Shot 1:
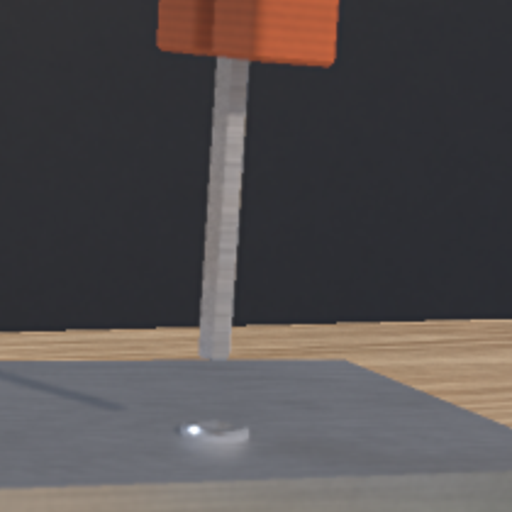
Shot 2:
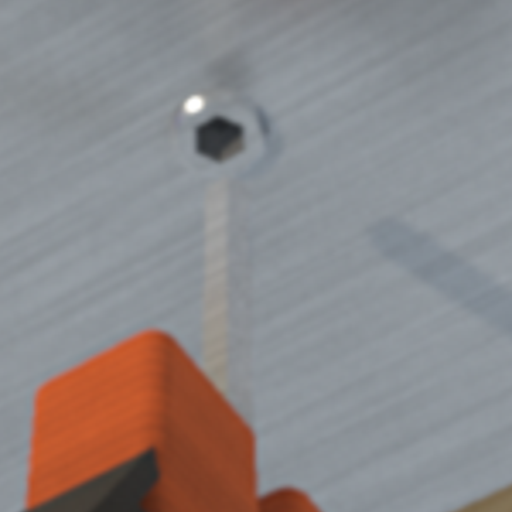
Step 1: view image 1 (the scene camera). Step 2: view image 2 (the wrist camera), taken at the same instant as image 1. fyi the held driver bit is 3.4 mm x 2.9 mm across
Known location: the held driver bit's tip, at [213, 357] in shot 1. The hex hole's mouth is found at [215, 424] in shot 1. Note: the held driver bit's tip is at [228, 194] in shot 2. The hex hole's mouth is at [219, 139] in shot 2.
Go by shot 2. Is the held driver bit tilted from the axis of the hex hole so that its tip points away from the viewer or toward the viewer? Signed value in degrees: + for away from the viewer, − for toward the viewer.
0.0

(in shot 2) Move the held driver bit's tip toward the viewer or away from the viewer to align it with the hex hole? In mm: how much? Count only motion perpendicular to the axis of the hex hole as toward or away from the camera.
Toward, 0.1 mm
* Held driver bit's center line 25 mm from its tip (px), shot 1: [230, 99]
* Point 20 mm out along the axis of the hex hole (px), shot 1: [229, 223]
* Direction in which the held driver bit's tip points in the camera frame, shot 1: [-0.10, 0.96, 0.27]
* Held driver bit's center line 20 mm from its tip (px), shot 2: [228, 383]
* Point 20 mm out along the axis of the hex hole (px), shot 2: [217, 313]
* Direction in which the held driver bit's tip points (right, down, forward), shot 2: [-0.02, -0.60, 0.80]
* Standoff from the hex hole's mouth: 6.8 mm
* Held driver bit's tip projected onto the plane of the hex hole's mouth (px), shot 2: [229, 140]
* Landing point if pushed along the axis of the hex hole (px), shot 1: [209, 424]

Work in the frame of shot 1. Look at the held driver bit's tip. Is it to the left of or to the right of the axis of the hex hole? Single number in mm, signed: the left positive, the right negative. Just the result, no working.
0.6
